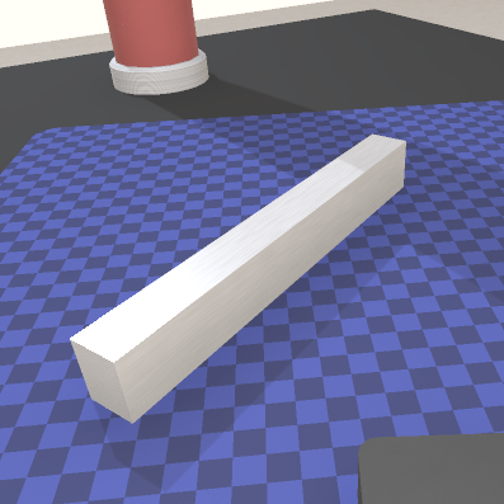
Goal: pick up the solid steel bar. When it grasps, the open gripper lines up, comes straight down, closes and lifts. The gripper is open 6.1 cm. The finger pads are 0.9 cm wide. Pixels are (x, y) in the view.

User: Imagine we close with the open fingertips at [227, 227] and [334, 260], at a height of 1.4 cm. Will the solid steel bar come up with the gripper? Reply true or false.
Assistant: true
